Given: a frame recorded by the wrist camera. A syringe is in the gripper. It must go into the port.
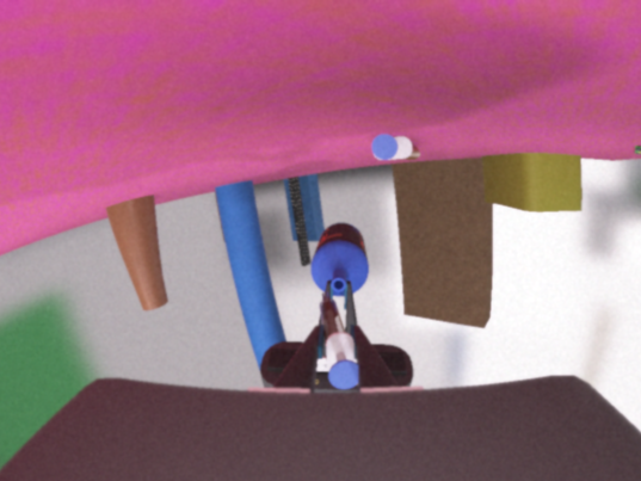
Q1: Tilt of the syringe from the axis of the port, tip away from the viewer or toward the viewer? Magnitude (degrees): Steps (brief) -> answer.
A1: Tip at (325, 294)
50 mm back along its center line: (332, 325)
If it were straight, that would be at (318, 334)
The difference has a component of 9.3 px toward the viewer
At about 1.72 px/mm, that's 9.3 / 1.72 = 5.4 mm
Its tail end leans asin(5.4 / 50) = 6° that way, so its tip points away from the viewer
So: 6° away

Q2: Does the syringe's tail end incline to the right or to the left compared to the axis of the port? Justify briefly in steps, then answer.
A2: Tip at (325, 294)
50 mm back along its center line: (332, 325)
If it were straight, that would be at (318, 334)
The difference has a component of 13.2 px to the right
At about 2.0 px/mm, that's 13.2 / 2.0 = 6.6 mm
Its tail end leans asin(6.6 / 50) = 8° that way, so its tip points to the left
So: Right

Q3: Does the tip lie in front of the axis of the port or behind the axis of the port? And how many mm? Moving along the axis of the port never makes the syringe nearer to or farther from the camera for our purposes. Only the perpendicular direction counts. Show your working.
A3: Tip at (325, 294), port at (338, 285)
Gap along the axis ≈ 11.9 mm
Pushed straight in, it lands at (326, 287)
Its miss has a component of 3.8 px away from the viewer
Scale that way ≈ 1.37 px/mm
Offset = 3.8 / 1.37 = 2.8 mm
So: 2.8 mm behind
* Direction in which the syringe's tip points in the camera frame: [-0.13, -0.29, 0.95]
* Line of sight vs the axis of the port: 22°
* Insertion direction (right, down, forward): [0.02, -0.38, 0.93]
